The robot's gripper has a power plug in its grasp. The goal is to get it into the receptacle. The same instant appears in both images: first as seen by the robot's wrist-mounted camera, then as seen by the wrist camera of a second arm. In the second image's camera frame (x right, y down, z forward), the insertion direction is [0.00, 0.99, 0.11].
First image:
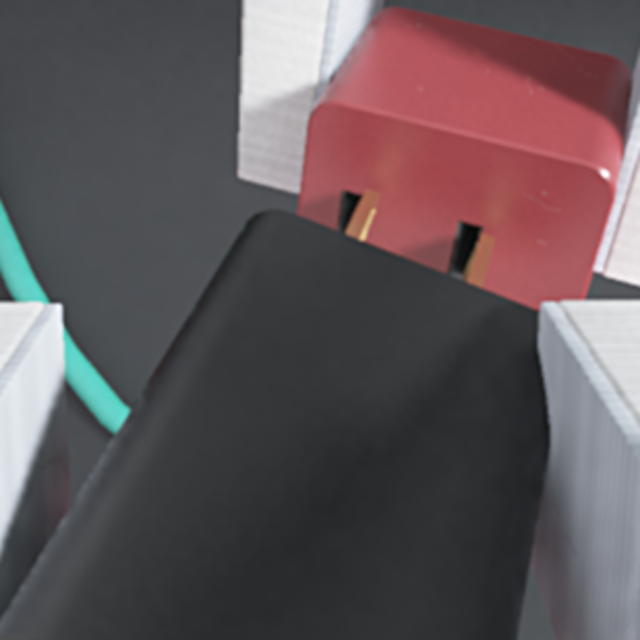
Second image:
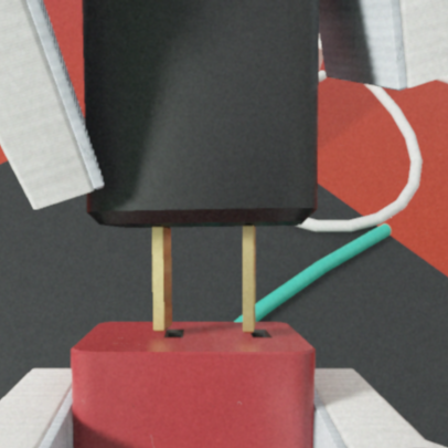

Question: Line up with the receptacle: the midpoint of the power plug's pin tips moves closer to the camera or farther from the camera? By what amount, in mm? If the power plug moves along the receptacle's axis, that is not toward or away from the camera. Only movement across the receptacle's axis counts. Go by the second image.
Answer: 1.5 mm farther
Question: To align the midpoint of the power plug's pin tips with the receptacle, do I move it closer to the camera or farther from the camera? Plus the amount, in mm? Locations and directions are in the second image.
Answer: 1.5 mm farther
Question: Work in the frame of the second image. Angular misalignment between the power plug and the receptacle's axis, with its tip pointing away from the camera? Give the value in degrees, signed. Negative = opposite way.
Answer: -1
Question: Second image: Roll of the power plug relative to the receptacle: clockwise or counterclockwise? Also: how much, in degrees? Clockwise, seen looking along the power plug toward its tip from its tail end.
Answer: 9° clockwise
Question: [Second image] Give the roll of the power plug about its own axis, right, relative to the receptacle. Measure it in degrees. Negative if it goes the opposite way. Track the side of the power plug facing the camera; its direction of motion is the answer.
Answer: -9
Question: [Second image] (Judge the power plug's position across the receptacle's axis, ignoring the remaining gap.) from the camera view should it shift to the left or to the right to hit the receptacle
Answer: to the right
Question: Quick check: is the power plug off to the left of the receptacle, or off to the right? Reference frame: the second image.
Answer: It's off to the left.
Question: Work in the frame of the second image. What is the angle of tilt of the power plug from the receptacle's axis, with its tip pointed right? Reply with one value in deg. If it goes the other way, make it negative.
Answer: 1
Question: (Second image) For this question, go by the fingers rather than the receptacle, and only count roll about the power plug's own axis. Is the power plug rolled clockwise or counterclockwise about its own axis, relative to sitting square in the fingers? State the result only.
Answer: clockwise
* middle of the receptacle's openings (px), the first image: (406, 236)
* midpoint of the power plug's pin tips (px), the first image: (422, 233)
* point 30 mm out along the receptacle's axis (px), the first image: (323, 433)
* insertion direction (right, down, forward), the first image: [0.30, -0.52, 0.80]
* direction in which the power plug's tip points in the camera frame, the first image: [0.30, -0.53, 0.79]
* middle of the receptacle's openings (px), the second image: (216, 333)
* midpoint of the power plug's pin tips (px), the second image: (205, 330)
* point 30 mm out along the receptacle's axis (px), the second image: (217, 126)
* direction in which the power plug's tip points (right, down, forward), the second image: [0.01, 1.00, 0.09]
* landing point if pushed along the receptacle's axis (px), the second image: (205, 334)
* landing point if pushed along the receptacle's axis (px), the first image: (424, 229)
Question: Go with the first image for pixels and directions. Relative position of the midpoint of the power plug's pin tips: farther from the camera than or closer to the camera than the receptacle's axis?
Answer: closer
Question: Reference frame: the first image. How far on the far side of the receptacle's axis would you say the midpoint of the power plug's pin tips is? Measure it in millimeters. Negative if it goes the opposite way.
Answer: -1.7
